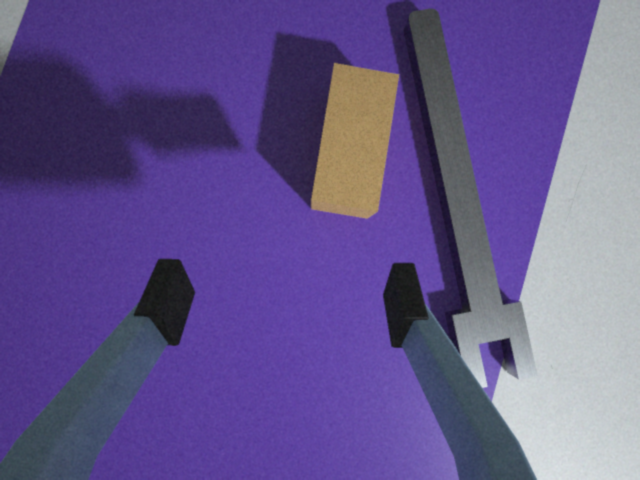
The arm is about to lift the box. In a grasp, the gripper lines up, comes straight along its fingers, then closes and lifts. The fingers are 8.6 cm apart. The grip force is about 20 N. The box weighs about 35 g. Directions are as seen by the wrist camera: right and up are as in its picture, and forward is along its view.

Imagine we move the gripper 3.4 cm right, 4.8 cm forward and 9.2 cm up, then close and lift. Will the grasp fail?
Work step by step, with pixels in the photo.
Open fingertips: (280, 109) and (426, 113)
Their height above the table: 5.0 cm
Way in: clear.
Between the pads: nothing. They close 0.5 cm to the side of it.
Answer: Yes
